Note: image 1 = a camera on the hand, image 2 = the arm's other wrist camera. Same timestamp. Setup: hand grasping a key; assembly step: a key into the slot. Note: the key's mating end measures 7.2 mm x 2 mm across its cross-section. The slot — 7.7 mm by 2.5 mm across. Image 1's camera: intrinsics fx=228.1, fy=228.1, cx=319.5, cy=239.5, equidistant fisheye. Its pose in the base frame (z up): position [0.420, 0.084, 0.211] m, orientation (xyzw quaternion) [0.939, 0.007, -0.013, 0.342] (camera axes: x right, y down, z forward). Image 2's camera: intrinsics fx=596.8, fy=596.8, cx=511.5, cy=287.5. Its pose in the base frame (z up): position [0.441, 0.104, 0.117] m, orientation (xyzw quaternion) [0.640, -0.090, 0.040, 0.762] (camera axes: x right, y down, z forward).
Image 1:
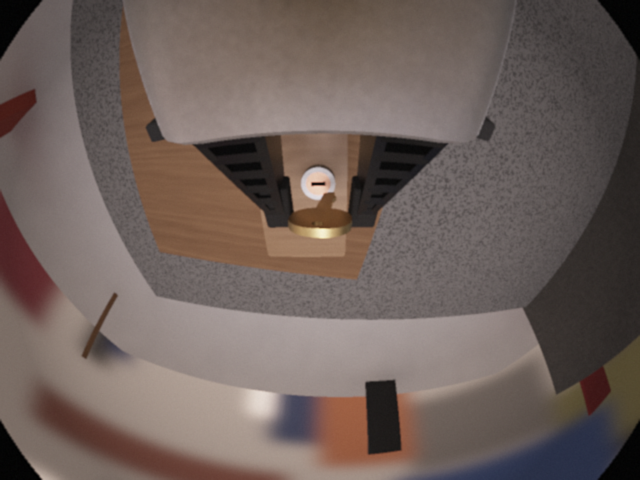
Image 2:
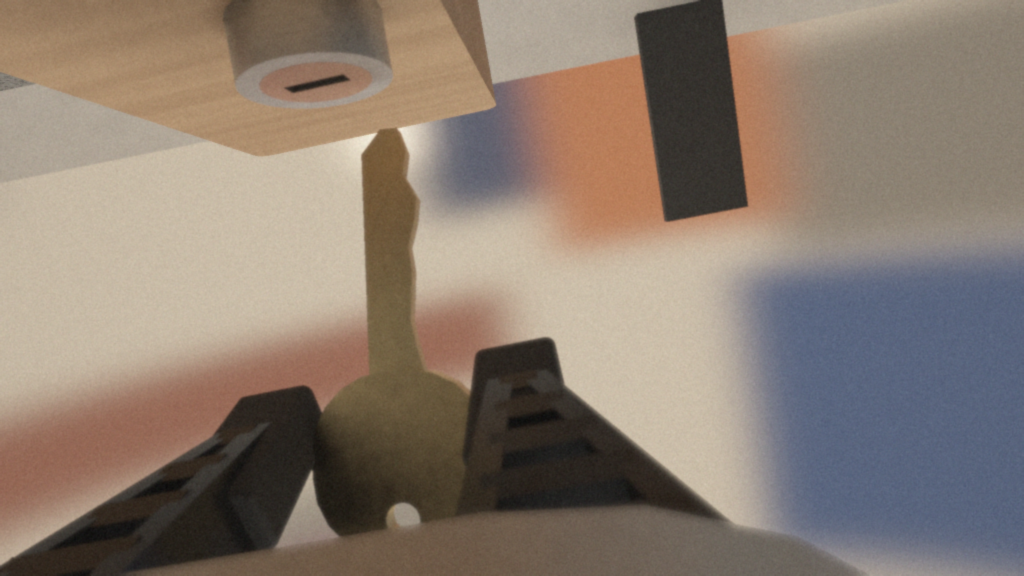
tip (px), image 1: [331, 193]
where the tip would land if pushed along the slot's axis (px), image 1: [331, 189]
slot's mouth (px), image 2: [317, 83]
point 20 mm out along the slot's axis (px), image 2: [346, 246]
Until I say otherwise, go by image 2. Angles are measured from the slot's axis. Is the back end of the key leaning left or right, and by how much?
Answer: Left, 8°
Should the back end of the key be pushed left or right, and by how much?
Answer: Right, 8°
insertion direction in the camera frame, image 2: [-0.17, -0.98, -0.02]
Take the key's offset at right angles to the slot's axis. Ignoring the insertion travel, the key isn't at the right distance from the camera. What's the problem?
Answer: It's too far from the camera.
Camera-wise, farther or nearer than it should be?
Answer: Farther
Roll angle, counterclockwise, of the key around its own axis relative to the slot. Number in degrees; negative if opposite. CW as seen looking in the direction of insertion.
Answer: -1
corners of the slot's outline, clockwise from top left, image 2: [282, 87], [343, 73], [351, 79], [292, 93]
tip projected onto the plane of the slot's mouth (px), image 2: [381, 79]
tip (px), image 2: [390, 131]
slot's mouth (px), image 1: [318, 183]
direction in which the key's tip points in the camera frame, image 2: [-0.06, -0.99, 0.08]
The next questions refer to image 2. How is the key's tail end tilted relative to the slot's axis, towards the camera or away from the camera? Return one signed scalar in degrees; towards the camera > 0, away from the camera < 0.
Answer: 4
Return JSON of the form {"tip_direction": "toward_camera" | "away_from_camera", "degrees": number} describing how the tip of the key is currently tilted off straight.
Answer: {"tip_direction": "away_from_camera", "degrees": 4}
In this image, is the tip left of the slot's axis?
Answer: no
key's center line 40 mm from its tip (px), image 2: [404, 455]
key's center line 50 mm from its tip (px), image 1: [316, 231]
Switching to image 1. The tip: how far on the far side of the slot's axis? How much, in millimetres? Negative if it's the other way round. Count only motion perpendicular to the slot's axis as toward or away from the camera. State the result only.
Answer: 2.9
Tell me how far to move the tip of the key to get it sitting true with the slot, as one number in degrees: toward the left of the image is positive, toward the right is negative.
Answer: 6°
